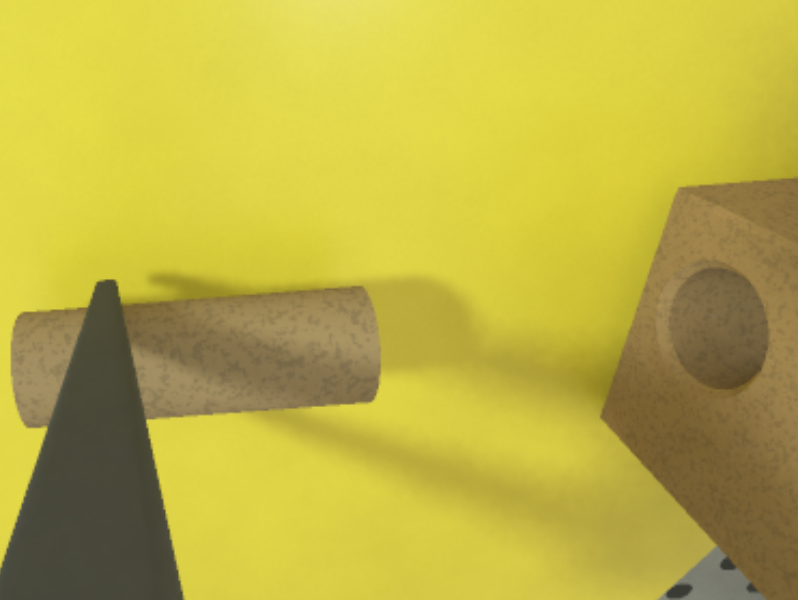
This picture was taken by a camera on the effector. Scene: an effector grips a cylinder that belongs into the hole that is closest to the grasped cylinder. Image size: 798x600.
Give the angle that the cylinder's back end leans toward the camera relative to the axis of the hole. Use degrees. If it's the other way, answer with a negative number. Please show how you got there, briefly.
If it were straight, the cylinder would be seen about 75° from end-on
It's seen about 75° from end-on
Its back end leans 75 - 75 = 0°
So: 0

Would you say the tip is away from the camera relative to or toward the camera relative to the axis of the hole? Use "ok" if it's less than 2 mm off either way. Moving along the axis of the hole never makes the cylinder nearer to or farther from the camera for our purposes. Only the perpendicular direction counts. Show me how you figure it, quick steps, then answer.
Tip at (363, 344), hole at (706, 329)
Gap along the axis ≈ 80.2 mm
Pushed straight in, it lands at (702, 318)
Its miss has a component of 2.5 px away from the camera
Scale that way ≈ 3.36 px/mm
Offset = 2.5 / 3.36 = 0.7 mm
So: ok

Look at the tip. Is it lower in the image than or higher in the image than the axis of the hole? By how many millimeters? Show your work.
Tip at (363, 344), hole at (706, 329)
Gap along the axis ≈ 80.2 mm
Pushed straight in, it lands at (702, 318)
Its miss has a component of 11.4 px up in the image
Scale that way ≈ 4.25 px/mm
Offset = 11.4 / 4.25 = 2.7 mm
So: Higher, 2.7 mm

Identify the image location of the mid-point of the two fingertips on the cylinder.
(115, 337)

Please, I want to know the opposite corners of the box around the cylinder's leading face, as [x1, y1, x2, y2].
[348, 286, 380, 402]

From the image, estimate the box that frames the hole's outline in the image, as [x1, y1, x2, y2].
[661, 268, 760, 390]

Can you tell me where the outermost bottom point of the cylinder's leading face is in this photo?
(368, 402)

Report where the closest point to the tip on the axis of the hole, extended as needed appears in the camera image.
(365, 355)

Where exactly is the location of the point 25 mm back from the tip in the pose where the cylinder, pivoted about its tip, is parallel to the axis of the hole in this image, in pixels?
(258, 352)
